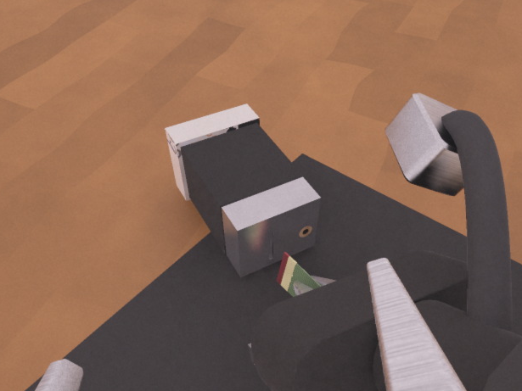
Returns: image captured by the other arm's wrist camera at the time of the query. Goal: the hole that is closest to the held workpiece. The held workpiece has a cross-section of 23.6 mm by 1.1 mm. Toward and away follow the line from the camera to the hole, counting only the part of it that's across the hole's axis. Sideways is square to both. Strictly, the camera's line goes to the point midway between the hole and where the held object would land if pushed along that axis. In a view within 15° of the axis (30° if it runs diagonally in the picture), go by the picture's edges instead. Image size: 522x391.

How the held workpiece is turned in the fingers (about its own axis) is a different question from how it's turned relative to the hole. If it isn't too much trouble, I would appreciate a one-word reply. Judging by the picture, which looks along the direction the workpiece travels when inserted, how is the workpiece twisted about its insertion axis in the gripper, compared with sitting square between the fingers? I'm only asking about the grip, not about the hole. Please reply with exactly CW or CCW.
CW
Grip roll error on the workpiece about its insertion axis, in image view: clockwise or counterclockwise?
clockwise
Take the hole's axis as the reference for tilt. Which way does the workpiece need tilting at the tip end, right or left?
Right
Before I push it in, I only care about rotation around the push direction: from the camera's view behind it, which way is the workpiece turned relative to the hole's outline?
Clockwise
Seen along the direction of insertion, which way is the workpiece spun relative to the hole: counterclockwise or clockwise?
It's spun clockwise.
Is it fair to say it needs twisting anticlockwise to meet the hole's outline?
Yes
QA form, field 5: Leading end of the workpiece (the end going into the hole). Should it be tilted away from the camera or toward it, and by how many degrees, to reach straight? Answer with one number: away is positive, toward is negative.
3.9°
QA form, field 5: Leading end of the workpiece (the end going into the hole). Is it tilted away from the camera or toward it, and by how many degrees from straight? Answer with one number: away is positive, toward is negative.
-3.9°
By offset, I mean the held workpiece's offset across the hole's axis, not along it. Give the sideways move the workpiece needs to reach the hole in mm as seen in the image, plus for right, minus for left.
+2.5 mm
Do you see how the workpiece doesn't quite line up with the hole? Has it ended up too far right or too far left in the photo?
It's ended up too far left.
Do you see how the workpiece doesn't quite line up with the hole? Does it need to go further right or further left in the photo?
It needs to go further right.
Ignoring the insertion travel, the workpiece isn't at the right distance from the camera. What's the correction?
Bring it closer to the camera.
